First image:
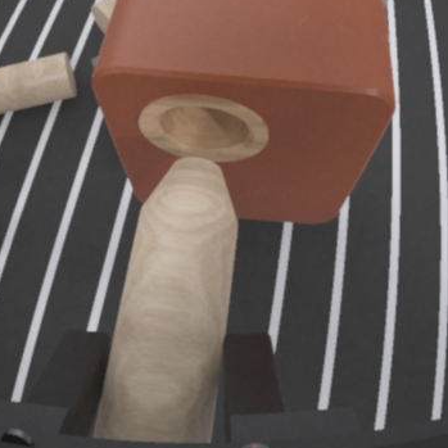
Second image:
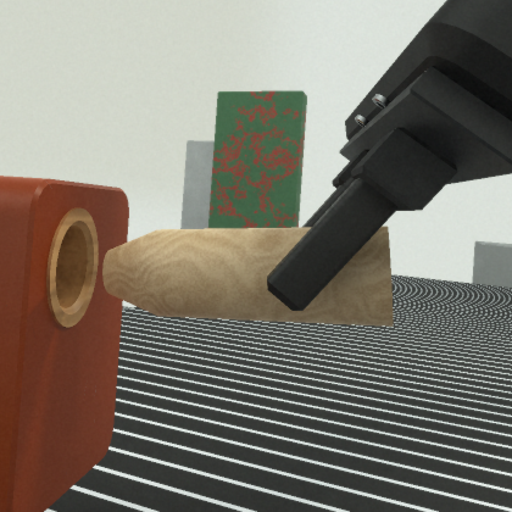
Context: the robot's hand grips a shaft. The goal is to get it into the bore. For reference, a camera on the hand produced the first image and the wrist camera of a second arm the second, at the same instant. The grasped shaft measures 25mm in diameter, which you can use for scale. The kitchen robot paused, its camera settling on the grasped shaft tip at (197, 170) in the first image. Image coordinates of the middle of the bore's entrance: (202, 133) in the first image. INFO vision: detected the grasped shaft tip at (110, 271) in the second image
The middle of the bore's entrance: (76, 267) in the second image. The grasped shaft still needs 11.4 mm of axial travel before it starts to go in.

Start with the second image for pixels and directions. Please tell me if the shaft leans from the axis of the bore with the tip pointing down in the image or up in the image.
Down
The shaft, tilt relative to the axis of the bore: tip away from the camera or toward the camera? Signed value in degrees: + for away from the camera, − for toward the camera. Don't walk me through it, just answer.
1.0
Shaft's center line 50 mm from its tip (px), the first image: (166, 354)
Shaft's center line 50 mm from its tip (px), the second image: (285, 274)
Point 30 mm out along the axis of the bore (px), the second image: (171, 279)
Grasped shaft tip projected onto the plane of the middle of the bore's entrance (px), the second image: (75, 267)
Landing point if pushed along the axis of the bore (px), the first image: (202, 133)
